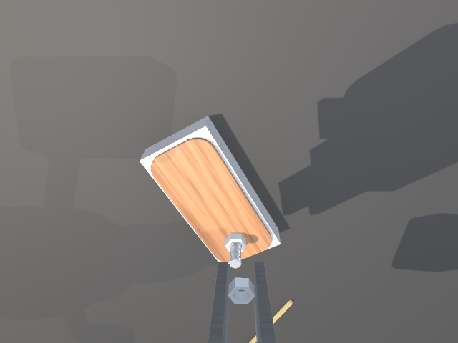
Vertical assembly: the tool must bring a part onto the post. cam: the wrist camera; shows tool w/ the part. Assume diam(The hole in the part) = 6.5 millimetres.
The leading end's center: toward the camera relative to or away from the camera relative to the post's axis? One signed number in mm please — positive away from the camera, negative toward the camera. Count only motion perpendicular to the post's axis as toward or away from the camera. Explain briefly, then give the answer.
Leading end at (241, 285), post at (235, 264)
Gap along the axis ≈ 24.3 mm
Pushed straight on, it lands at (241, 245)
Its miss has a component of 19.2 px toward the camera
Scale that way ≈ 1.52 px/mm
Offset = 19.2 / 1.52 = 12.6 mm
Final answer: -12.6

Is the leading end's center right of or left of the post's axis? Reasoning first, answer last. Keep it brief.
Leading end at (241, 285), post at (235, 264)
Gap along the axis ≈ 24.3 mm
Pushed straight on, it lands at (241, 245)
Its miss has a component of 5.6 px right
Scale that way ≈ 2.06 px/mm
Offset = 5.6 / 2.06 = 2.7 mm
Final answer: Right

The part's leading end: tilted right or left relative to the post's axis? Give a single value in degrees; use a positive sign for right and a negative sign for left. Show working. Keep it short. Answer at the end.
Leading end at (241, 285)
10 mm back along its center line: (241, 305)
If it were straight, that would be at (241, 306)
The difference has a component of 0.1 px left
At about 2.58 px/mm, that's 0.1 / 2.58 = 0.0 mm
Its tail end leans asin(0.0 / 10) = 0° that way
Final answer: 0

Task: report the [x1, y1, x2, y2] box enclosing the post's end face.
[229, 260, 241, 268]

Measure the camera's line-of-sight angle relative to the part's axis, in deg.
47 degrees

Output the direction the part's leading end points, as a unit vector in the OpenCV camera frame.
[0.03, -0.47, 0.88]

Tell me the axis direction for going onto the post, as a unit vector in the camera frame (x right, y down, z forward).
[0.03, -0.50, 0.87]
